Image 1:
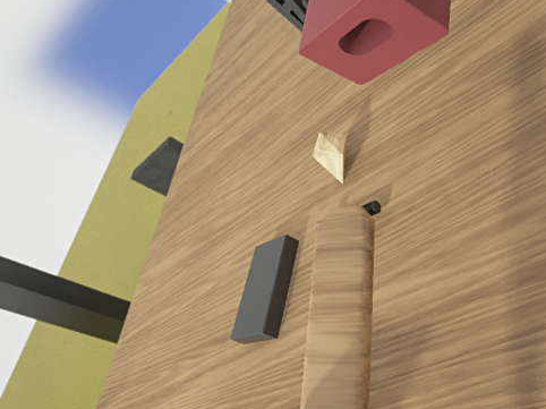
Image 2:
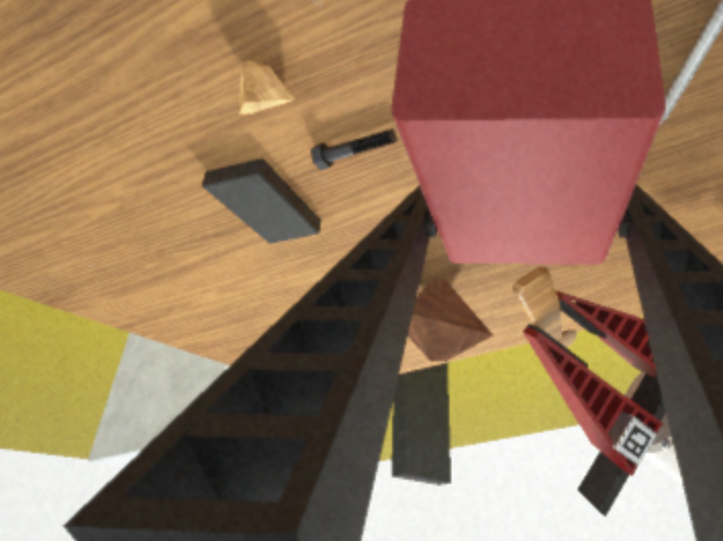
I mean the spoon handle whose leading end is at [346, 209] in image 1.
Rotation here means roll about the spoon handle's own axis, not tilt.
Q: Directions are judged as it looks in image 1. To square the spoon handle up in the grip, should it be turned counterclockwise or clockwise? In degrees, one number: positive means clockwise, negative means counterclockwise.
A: 23

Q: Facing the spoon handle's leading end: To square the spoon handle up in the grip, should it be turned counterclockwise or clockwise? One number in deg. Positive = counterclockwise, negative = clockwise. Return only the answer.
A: 23

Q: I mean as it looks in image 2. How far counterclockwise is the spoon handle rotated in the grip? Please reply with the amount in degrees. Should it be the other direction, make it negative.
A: -23

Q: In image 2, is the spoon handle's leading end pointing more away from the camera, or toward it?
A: toward
